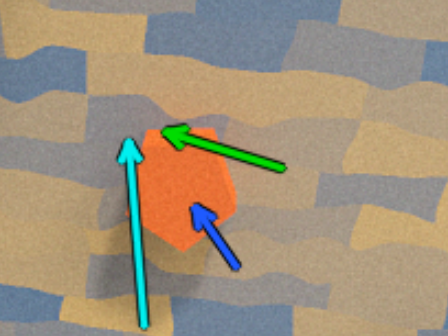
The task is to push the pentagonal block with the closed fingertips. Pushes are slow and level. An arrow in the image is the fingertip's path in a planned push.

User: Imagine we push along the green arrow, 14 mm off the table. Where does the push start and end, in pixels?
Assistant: From [282, 168] to [166, 132]

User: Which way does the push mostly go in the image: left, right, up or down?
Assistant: left

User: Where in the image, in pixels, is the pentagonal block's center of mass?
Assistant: [181, 185]

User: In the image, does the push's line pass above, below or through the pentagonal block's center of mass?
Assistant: Above it

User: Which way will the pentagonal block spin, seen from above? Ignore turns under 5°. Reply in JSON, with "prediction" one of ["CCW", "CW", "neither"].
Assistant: {"prediction": "CCW"}
